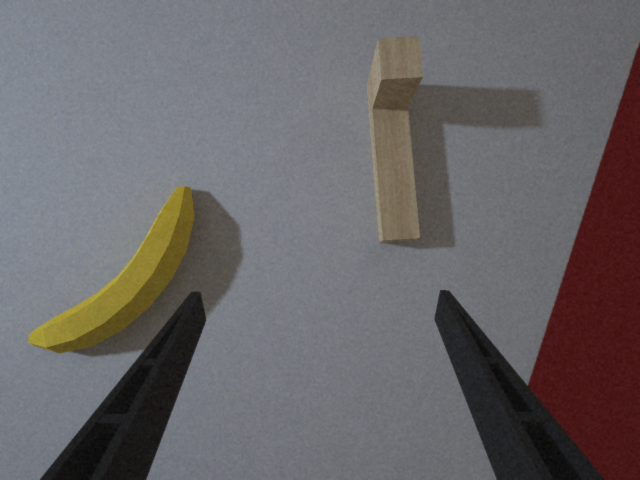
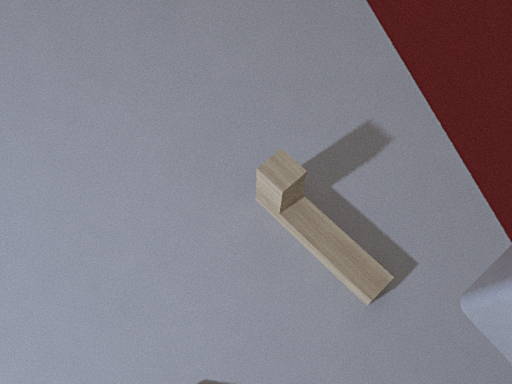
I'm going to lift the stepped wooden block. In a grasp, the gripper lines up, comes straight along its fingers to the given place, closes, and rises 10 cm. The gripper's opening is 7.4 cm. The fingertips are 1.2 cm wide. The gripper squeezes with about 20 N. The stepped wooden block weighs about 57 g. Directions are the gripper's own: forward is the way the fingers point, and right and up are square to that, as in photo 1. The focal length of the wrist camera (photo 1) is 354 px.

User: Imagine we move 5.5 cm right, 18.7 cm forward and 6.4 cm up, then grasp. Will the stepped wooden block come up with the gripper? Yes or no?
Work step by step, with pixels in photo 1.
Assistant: Open fingertips: (345, 58) and (451, 58)
Their height above the table: 4.7 cm
Way in: clear.
The fingers overlap it by 1.6 cm from their tips.
Width at the pads: 2.8 cm
Once gripped, the pads press on it head-on.
Weight: about 57 g
Center of mass: (392, 131)
The pads can hold that.
Answer: Yes
